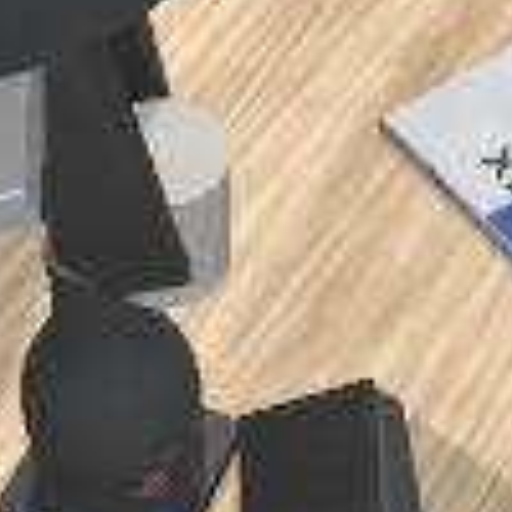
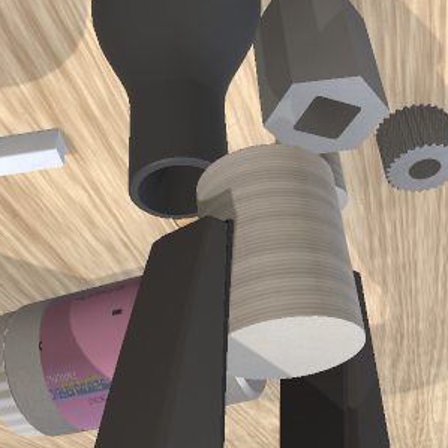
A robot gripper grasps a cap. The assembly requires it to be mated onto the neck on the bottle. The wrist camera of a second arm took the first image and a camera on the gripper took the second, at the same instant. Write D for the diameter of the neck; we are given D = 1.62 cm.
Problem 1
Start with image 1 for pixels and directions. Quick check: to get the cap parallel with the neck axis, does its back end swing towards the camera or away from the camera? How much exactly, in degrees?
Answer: 0°

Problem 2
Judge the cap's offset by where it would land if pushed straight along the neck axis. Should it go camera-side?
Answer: No.

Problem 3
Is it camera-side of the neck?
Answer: Yes.
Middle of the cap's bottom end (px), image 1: (166, 257)
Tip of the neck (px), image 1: (92, 243)
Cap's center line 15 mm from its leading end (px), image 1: (163, 199)
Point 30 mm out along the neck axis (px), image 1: (76, 121)
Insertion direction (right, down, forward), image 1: [-0.04, 0.59, 0.80]
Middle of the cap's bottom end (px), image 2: (265, 186)
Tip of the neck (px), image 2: (179, 191)
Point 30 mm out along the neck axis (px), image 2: (191, 374)
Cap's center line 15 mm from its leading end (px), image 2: (277, 276)
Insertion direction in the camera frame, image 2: [-0.17, -0.83, 0.53]
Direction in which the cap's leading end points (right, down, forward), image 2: [-0.18, -0.83, 0.53]
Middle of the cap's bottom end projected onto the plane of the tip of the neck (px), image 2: (262, 166)
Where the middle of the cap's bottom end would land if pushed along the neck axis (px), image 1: (167, 272)
